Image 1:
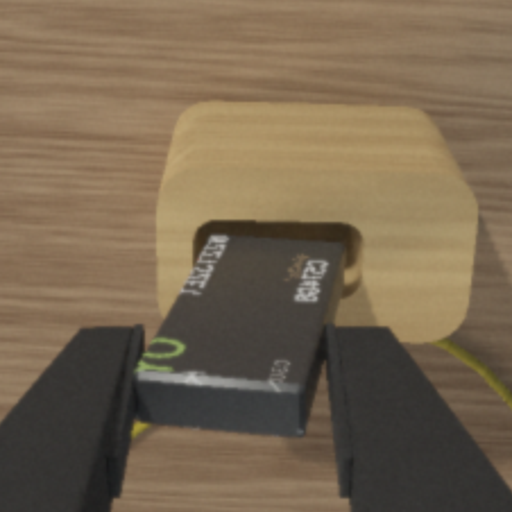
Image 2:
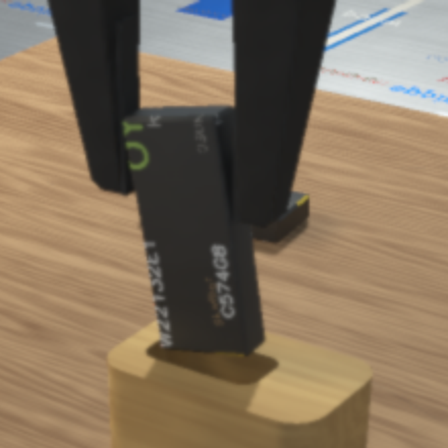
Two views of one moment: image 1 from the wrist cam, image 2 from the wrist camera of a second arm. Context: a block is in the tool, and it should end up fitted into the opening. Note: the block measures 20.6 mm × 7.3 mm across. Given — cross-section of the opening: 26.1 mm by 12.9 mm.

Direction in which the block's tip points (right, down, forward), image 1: [0.19, -0.38, 0.91]
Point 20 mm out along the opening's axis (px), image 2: (211, 258)
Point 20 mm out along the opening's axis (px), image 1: (280, 318)
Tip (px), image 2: (213, 346)
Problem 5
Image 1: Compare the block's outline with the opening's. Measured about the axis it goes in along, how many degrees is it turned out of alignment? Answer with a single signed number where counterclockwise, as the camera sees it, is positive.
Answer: +2 degrees
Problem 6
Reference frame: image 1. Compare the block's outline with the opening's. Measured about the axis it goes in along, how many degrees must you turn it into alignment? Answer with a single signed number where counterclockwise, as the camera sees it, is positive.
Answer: -2 degrees
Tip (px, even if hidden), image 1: (277, 259)
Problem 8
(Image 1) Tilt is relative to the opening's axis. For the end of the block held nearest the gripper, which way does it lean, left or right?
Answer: left
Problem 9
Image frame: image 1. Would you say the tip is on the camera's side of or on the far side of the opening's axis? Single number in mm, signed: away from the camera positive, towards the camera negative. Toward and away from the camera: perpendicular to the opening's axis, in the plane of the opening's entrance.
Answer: -0.9
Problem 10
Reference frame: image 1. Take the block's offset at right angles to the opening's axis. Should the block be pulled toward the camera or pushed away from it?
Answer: pushed
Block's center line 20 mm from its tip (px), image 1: (254, 317)
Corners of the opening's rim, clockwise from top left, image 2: (137, 353), (175, 328), (286, 361), (249, 388)
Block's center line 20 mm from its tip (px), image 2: (198, 245)
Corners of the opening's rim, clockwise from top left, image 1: (192, 218), (365, 223), (360, 300), (192, 296)
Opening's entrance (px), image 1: (278, 260)
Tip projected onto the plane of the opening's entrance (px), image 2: (213, 355)
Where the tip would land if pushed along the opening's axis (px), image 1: (277, 254)
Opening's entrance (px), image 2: (211, 357)
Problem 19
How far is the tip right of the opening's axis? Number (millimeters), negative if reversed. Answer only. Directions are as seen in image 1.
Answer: -0.1
